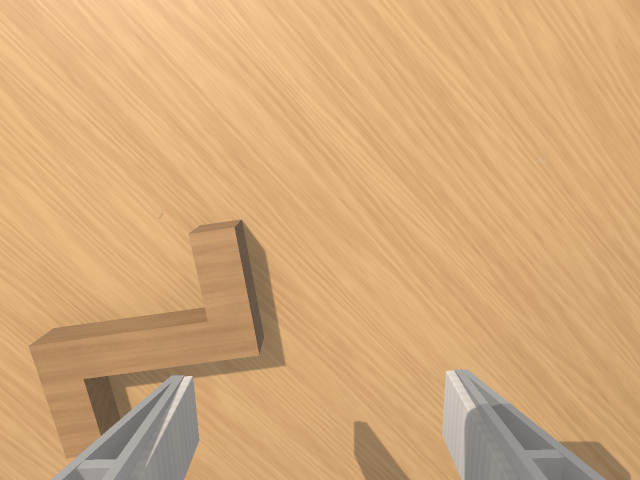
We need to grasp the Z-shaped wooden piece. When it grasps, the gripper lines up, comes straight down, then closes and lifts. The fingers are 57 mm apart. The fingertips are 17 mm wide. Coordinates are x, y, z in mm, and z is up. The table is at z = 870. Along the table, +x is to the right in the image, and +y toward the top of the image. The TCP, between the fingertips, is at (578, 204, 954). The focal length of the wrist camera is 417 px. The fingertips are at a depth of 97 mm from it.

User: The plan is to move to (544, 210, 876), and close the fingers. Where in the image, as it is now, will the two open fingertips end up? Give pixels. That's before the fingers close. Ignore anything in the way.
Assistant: (166, 278) and (305, 275)

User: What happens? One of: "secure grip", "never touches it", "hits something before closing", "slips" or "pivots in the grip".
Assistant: secure grip
